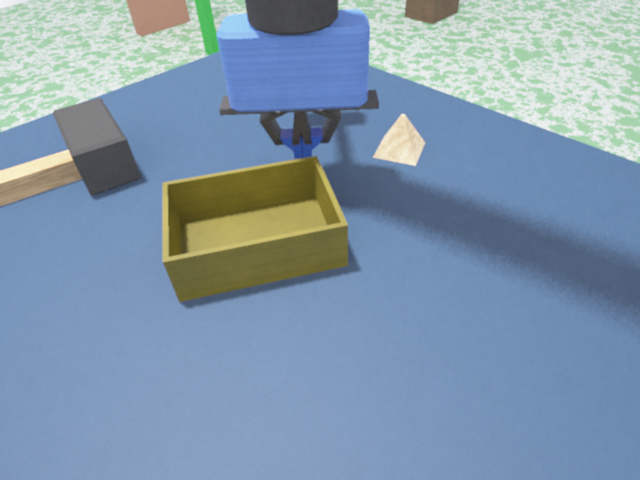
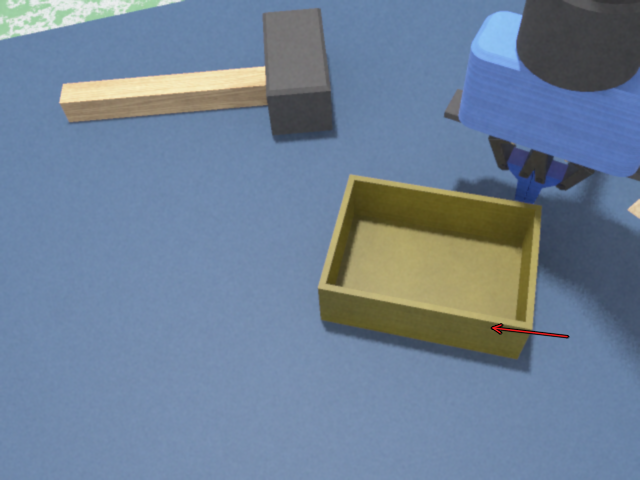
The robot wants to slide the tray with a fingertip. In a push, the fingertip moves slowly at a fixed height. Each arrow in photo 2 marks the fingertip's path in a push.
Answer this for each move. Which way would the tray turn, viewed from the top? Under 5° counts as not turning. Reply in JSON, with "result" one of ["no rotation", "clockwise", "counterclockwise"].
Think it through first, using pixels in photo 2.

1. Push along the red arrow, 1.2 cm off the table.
Center of mass: [429, 267]
Path: [567, 336] to [493, 327]
Looking along the push, its line passes 3.7 cm left of the center of mass.
Pushing on the left turns it clockwise.
Answer: {"result": "clockwise"}
